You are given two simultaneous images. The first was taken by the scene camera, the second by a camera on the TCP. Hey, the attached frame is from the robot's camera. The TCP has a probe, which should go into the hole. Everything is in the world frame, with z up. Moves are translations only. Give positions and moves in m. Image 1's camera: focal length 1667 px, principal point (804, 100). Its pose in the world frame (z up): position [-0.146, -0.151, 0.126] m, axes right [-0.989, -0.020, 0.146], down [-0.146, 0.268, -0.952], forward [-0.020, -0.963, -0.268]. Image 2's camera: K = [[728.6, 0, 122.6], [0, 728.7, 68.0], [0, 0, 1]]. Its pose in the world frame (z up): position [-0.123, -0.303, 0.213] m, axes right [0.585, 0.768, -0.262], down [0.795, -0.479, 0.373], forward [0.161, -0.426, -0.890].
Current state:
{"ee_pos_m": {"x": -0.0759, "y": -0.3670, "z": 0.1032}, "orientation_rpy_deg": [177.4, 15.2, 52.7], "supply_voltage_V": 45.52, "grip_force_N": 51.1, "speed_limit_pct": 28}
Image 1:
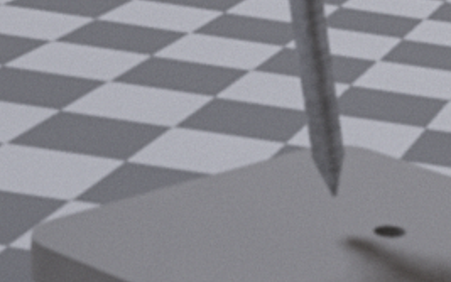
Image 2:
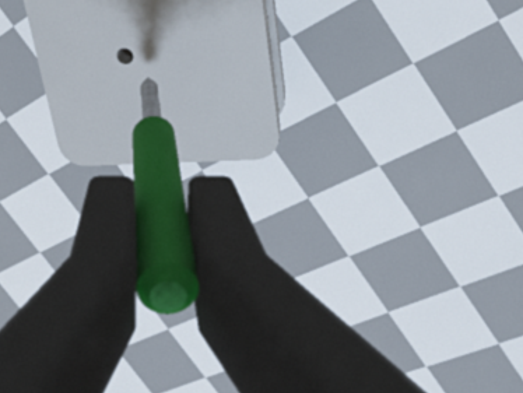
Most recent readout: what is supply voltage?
45.52 V

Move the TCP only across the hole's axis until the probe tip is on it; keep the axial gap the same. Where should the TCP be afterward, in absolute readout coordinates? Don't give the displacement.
{"x": -0.0835, "y": -0.3716, "z": 0.1032}
